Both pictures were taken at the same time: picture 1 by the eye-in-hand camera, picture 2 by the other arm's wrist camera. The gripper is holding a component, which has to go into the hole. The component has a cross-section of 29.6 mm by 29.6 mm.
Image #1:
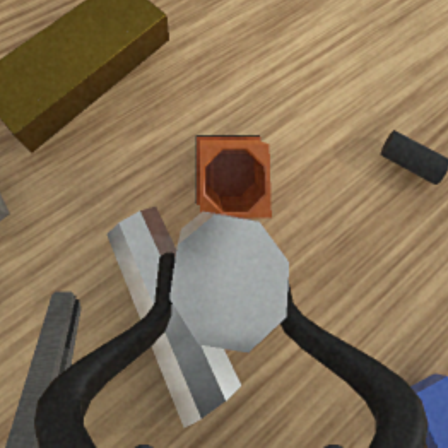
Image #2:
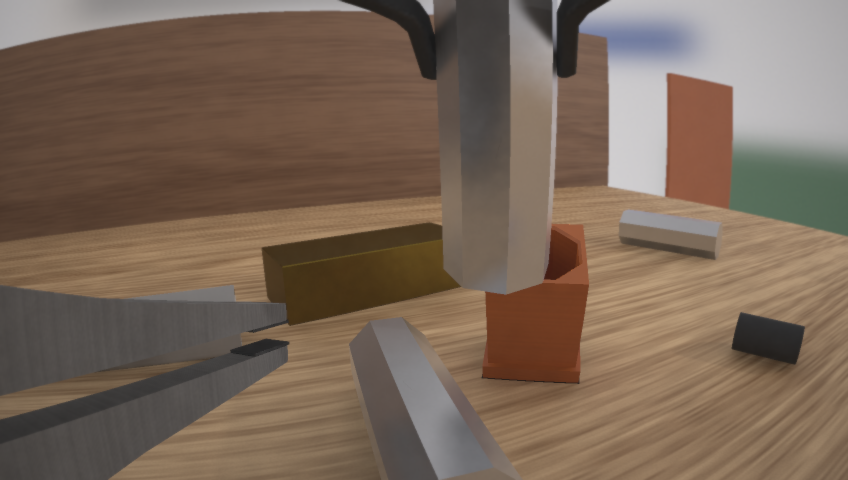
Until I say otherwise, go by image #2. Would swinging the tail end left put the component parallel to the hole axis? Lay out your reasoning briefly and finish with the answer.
Leading end at [496, 266]
50 mm back along its center line: [498, 97]
If it were straight, that would be at [489, 106]
The difference has a component of 7.5 px right
At about 3.94 px/mm, that's 7.5 / 3.94 = 1.9 mm
Its tail end leans asin(1.9 / 50) = 2° that way, so its leading end points left
So: yes

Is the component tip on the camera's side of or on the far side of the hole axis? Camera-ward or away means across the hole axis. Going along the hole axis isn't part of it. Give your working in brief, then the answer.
Leading end at [496, 266], hole at [538, 250]
Gap along the axis ≈ 14.4 mm
Pushed straight in, it lands at [497, 301]
Its miss has a component of 50.8 px towards the camera
Scale that way ≈ 1.89 px/mm
Offset = 50.8 / 1.89 = 26.9 mm
So: camera's side

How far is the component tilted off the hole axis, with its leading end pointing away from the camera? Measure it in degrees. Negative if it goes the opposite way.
-11
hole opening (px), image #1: [235, 180]
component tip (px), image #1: [211, 248]
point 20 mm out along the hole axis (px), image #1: [238, 186]
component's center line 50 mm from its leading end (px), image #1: [219, 261]
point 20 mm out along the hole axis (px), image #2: [539, 203]
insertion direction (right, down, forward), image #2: [0.12, 0.81, 0.58]
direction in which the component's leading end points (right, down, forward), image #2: [0.05, 0.90, 0.43]
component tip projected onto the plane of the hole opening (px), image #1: [210, 239]

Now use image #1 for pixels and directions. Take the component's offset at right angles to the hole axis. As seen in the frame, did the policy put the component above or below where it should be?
Below

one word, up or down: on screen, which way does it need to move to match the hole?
up
